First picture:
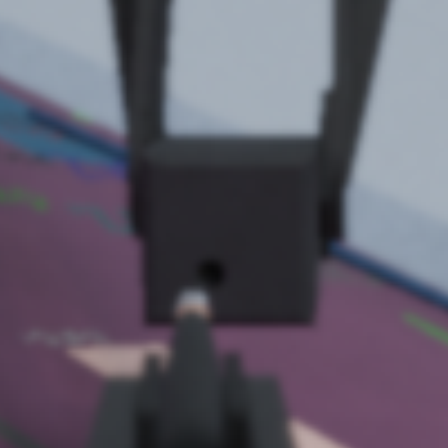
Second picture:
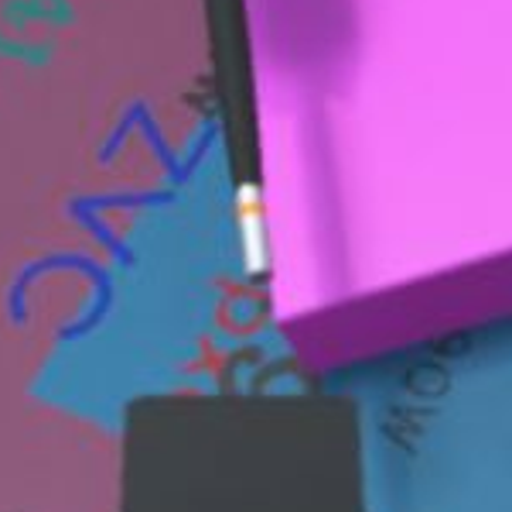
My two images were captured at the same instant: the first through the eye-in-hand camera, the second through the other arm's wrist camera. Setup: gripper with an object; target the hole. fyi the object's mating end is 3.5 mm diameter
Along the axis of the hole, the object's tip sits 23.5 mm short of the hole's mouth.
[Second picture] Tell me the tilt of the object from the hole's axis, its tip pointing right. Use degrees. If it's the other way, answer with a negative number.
6
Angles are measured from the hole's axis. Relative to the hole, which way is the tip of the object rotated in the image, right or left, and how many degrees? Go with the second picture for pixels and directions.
Right, 6 degrees
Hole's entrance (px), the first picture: [210, 274]
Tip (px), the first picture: [192, 306]
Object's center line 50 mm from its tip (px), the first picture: [192, 409]
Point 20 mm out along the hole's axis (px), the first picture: [195, 300]
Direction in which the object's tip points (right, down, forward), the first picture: [-0.02, -0.13, 0.99]
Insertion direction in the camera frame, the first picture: [0.09, -0.13, 0.99]
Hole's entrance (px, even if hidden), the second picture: [262, 456]
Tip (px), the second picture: [260, 277]
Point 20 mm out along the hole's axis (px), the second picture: [260, 301]
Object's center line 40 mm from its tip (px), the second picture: [227, 26]
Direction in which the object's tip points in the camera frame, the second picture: [0.10, 0.88, -0.46]
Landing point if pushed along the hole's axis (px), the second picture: [262, 456]
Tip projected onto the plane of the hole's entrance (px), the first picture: [210, 274]
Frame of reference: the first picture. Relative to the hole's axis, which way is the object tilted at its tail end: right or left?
Right
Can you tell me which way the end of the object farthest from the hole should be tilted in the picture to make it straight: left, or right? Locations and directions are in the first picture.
Left
